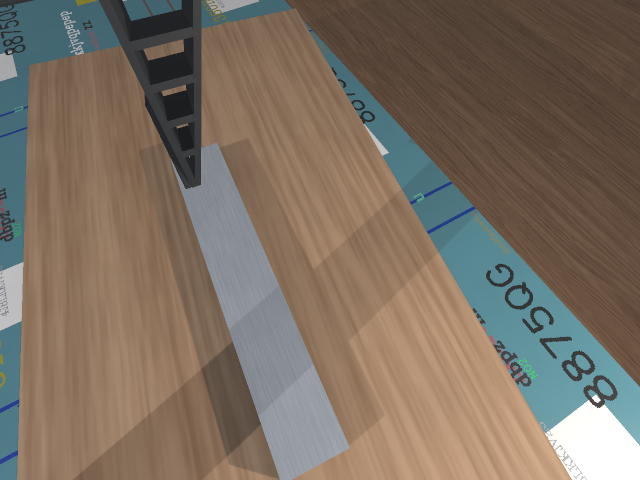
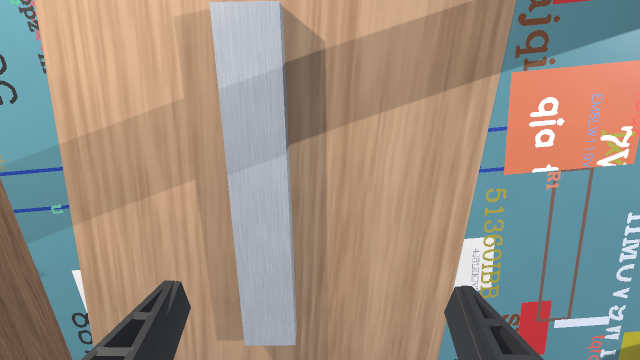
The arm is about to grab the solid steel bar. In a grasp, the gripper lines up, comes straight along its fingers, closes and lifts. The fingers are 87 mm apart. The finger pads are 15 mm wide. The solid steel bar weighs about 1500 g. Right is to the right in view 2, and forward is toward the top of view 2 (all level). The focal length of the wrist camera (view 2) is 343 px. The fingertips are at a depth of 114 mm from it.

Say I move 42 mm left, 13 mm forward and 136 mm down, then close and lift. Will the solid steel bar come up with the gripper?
No.
